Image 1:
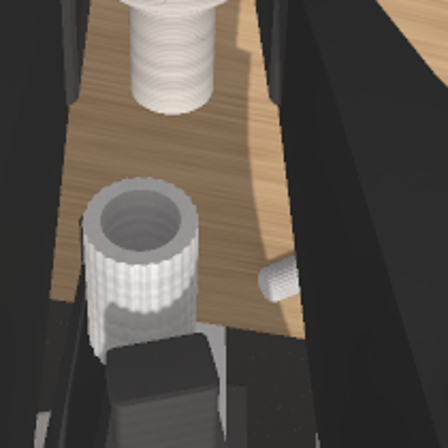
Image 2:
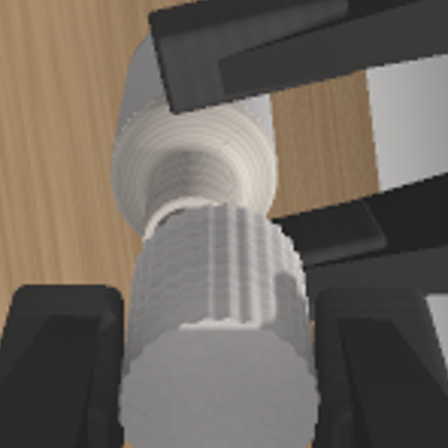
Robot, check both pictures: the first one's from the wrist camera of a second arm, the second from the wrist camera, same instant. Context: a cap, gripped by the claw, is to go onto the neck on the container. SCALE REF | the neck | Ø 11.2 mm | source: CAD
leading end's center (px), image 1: (140, 219)
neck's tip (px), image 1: (172, 87)
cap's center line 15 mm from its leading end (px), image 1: (141, 287)
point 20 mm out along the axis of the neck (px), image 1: (171, 191)
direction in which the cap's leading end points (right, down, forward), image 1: [0.00, -0.83, -0.56]
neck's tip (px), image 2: (191, 244)
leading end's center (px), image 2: (218, 283)
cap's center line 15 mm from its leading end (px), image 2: (218, 352)
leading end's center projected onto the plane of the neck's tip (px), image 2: (217, 202)
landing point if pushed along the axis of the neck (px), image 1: (139, 106)

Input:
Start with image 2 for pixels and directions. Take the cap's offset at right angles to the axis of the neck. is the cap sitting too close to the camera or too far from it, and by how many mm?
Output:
too close to the camera, 5.1 mm
